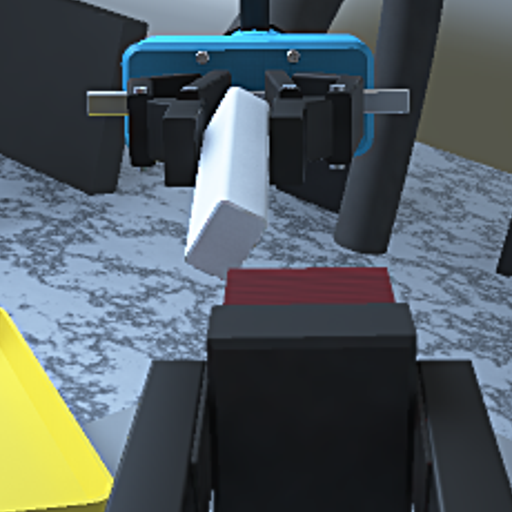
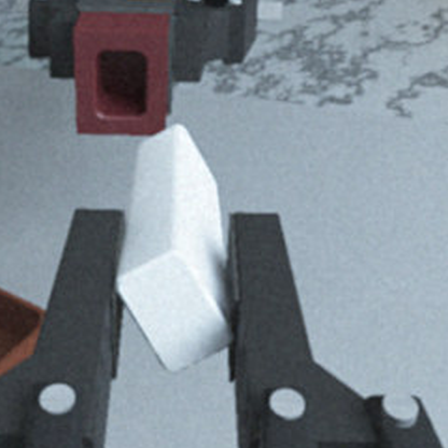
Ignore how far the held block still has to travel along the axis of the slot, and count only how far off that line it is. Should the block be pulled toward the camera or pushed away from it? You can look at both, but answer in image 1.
pushed
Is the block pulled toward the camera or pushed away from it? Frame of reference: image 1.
pulled
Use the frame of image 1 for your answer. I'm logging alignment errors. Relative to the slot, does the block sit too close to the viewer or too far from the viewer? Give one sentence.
It sits too close to the viewer.
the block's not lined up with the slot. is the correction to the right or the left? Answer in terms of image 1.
to the right
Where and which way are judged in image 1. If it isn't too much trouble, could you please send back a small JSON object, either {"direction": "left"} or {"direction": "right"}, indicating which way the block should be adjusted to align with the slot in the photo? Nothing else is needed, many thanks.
{"direction": "right"}
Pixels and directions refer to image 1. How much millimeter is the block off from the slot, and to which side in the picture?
17 mm to the left
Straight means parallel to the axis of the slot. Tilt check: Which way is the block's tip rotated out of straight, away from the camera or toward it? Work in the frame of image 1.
The tip is rotated 10° away from the camera.
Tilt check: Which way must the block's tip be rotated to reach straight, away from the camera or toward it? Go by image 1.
The tip must be rotated 10° toward the camera.
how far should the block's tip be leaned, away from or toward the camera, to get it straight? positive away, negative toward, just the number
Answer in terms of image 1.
-10°
